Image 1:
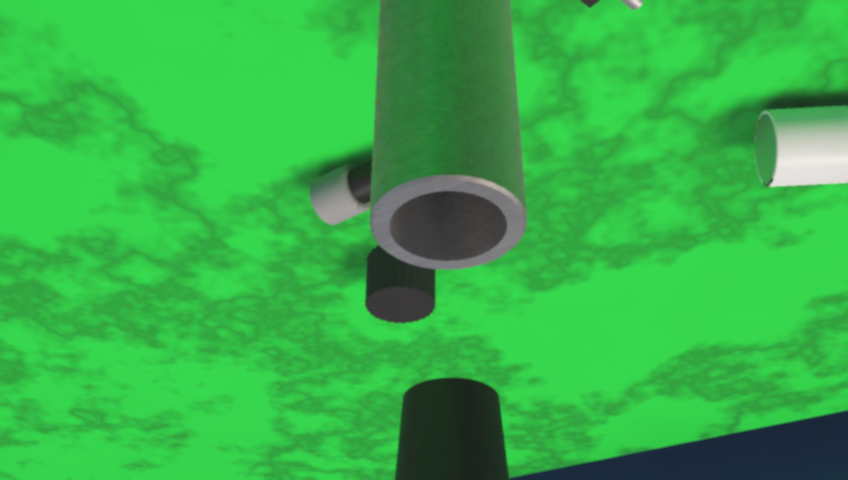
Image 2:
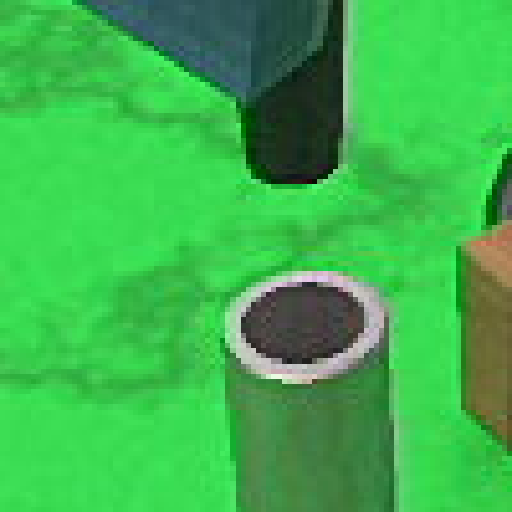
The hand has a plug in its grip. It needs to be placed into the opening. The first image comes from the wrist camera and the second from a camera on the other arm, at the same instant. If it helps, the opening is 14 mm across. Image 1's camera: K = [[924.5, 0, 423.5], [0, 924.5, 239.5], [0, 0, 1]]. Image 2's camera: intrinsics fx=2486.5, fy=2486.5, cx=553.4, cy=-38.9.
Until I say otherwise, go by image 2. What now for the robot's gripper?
It's lined up and straight, so slide it straight in.
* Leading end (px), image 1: (450, 399)
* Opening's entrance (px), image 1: (448, 227)
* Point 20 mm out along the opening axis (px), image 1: (450, 379)
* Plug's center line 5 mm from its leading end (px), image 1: (451, 444)
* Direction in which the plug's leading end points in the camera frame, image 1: [0.01, -0.81, 0.58]
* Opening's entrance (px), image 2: (303, 322)
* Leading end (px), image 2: (293, 159)
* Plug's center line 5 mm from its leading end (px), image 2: (291, 121)
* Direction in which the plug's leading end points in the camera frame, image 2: [0.00, 0.85, 0.52]
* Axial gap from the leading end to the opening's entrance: 23 mm
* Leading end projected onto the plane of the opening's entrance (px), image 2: (305, 323)
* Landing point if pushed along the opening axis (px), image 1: (448, 226)
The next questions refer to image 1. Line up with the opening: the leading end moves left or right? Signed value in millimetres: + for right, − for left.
0
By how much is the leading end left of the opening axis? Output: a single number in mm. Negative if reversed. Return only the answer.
0
